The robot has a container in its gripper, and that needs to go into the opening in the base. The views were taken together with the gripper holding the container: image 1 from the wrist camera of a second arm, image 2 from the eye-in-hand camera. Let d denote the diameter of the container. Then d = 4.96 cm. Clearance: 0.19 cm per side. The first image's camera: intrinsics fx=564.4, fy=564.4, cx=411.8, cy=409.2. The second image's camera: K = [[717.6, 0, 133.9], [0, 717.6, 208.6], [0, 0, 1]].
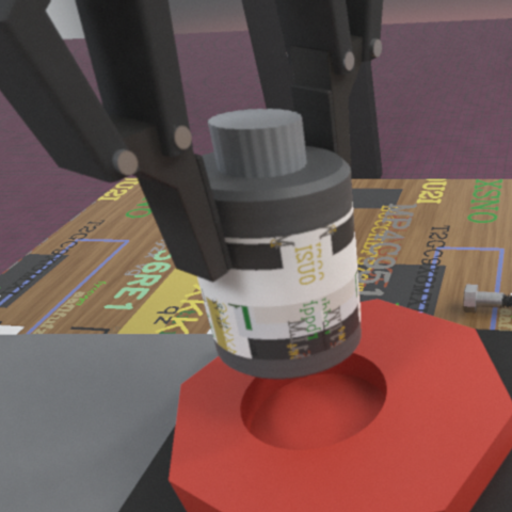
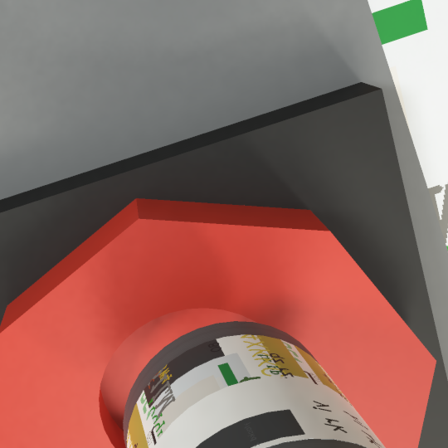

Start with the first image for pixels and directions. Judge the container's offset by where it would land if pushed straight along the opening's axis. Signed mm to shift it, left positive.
-3 mm
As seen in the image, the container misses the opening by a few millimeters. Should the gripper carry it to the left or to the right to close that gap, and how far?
To the right, 3 mm
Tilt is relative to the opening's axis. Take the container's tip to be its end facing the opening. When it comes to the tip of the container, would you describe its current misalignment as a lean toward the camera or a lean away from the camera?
Toward
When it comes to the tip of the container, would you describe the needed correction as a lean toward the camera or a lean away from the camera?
Away
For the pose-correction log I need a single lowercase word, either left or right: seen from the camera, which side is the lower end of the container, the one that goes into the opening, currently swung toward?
left
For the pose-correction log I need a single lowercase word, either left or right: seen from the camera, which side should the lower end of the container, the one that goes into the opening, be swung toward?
right
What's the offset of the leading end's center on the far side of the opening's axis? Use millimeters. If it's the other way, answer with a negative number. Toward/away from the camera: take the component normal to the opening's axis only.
+9
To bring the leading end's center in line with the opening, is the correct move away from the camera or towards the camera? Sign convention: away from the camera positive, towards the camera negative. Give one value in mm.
-9
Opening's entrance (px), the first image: (314, 395)
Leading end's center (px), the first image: (290, 341)
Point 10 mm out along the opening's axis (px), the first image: (308, 374)
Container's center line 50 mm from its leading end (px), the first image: (267, 196)
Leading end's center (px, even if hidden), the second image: (224, 412)
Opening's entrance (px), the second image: (198, 400)
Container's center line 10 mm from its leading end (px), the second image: (236, 436)
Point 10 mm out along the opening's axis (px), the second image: (203, 421)
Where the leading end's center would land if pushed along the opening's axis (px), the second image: (213, 372)
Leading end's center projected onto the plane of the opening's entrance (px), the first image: (302, 382)
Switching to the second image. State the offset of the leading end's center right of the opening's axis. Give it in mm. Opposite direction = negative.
+6
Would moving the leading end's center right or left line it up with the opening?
Left
